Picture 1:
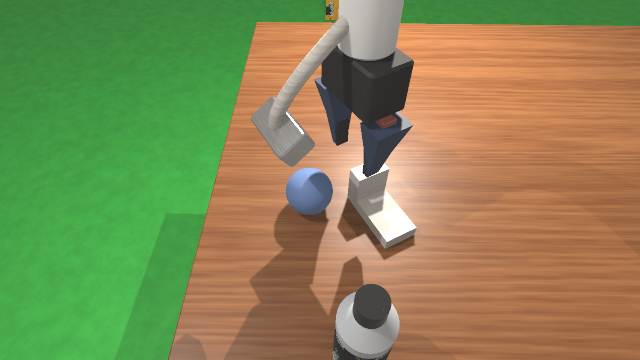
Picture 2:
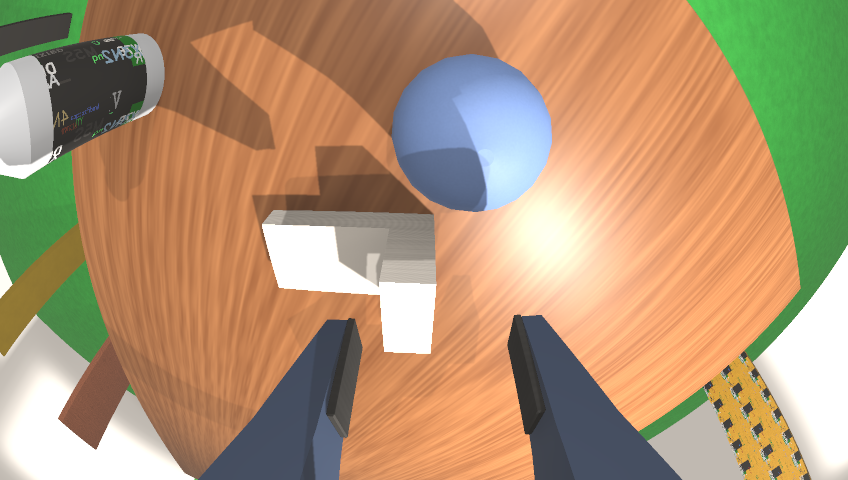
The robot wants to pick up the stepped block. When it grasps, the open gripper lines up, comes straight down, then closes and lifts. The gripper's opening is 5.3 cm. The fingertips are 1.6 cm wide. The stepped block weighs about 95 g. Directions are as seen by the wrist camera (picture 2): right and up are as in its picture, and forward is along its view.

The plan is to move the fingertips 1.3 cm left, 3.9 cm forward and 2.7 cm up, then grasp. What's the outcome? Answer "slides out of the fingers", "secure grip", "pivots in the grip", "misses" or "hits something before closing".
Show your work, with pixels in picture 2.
Open fingertips: (347, 251) and (461, 249)
Their height above the table: 3.0 cm
Way in: clear.
The fingers overlap it by 2.6 cm from their tips.
Width at the pads: 2.2 cm
Once gripped, the pads press on it head-on.
Weight: about 95 g
Center of mass: (369, 266), 2.9 cm horizontally from the middle of where it's gripped
The pads can hold that.
Answer: secure grip
